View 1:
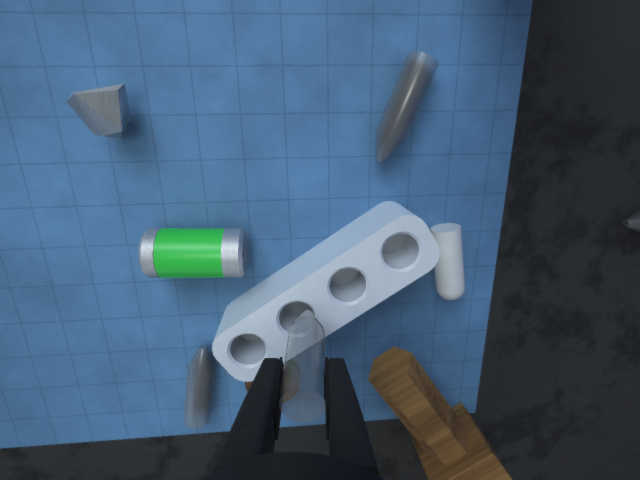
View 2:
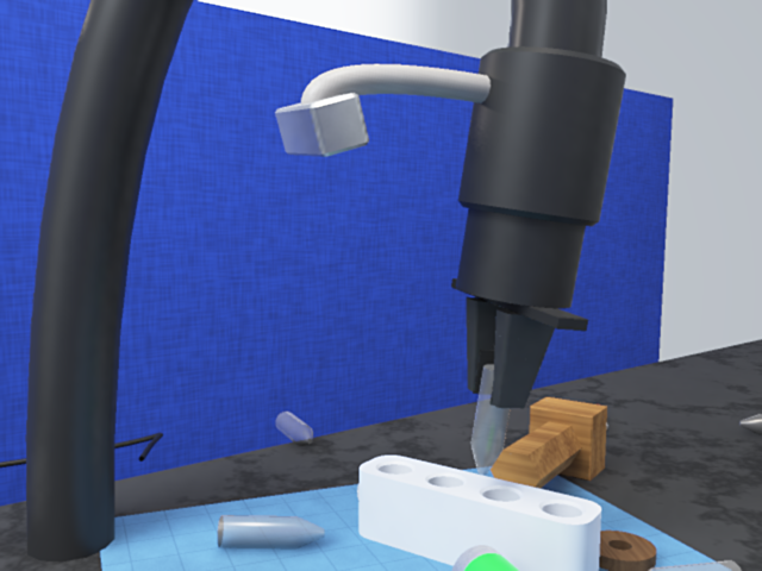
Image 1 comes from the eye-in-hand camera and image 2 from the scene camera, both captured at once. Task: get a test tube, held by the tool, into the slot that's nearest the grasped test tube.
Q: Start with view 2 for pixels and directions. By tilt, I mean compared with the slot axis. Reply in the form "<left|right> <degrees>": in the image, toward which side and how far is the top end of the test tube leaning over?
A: right 8
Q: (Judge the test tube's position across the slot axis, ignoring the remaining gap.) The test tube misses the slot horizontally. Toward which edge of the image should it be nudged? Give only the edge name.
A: right
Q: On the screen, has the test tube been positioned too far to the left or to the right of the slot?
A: It has been positioned too far to the left.
